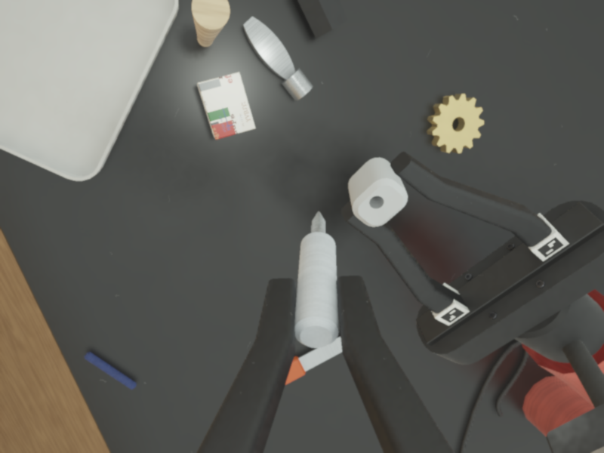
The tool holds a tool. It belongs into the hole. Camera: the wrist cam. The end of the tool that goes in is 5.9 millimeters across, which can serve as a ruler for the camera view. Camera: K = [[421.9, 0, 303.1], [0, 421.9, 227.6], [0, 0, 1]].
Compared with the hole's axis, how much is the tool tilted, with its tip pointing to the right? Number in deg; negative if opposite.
+2

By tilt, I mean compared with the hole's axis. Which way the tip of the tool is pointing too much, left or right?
It points too much to the right.

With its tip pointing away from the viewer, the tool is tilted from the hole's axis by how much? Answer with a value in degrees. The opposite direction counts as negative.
-1

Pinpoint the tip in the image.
(318, 212)

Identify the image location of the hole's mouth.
(376, 202)

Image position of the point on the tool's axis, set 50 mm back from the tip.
(317, 286)

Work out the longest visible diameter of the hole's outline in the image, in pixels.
15 px

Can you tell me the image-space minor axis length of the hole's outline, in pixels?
13 px

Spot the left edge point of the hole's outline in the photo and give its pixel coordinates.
(369, 203)

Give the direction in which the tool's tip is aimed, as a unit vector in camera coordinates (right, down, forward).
[0.04, -0.55, 0.83]

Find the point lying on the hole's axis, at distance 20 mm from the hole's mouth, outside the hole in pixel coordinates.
(383, 226)

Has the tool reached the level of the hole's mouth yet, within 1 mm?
Yes

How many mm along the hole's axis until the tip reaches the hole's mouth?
0.2 mm

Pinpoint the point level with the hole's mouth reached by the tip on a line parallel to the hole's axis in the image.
(318, 212)
